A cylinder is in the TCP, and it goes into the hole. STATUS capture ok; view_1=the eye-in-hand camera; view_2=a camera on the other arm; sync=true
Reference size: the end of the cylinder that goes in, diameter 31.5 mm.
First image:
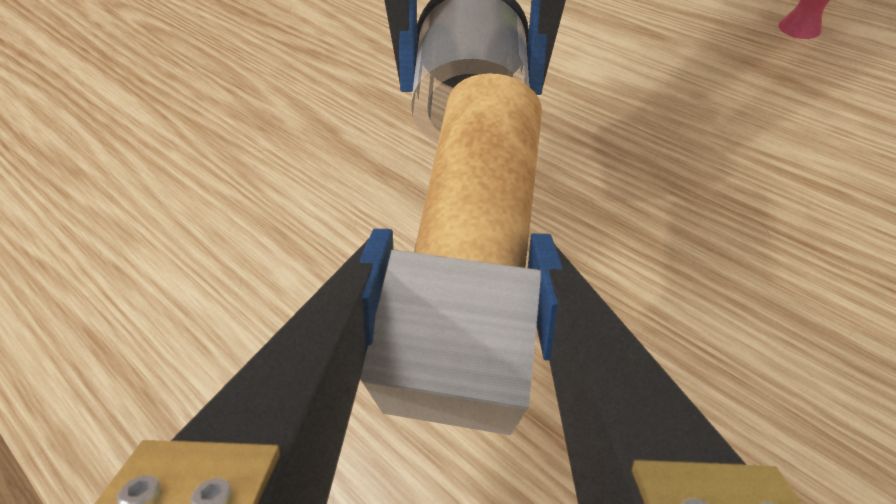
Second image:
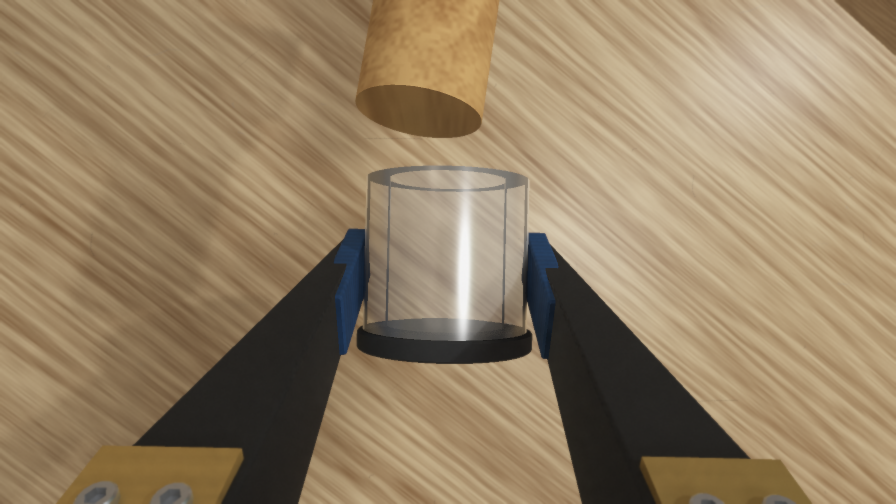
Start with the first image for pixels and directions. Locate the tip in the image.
(494, 110)

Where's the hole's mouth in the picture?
(470, 110)

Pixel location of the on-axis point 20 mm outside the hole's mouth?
(469, 149)

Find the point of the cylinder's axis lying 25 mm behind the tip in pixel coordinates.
(484, 170)

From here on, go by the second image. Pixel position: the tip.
(418, 114)

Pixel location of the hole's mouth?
(447, 180)

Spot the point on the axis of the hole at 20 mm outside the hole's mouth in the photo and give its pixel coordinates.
(449, 107)

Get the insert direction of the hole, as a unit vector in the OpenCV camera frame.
[-0.02, 1.00, -0.02]

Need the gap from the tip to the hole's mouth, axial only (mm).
14

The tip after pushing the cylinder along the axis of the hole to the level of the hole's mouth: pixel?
(417, 172)

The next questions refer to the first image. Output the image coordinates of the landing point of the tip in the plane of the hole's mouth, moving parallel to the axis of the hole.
(493, 82)

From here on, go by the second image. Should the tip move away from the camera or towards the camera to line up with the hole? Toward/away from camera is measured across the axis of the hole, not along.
Away

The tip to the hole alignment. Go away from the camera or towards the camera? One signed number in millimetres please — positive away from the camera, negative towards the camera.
12

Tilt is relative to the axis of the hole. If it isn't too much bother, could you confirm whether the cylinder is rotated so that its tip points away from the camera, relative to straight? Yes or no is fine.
No

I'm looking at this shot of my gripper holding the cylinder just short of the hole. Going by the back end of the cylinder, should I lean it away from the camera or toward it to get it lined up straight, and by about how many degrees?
Toward the camera, 6°

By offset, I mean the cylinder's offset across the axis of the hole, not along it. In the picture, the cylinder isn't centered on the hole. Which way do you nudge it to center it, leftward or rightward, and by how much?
Rightward, 8 mm

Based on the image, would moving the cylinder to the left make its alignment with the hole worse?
Yes

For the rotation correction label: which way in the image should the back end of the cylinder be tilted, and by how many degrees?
Left, 7°

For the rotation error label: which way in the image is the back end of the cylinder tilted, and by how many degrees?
Right, 7°
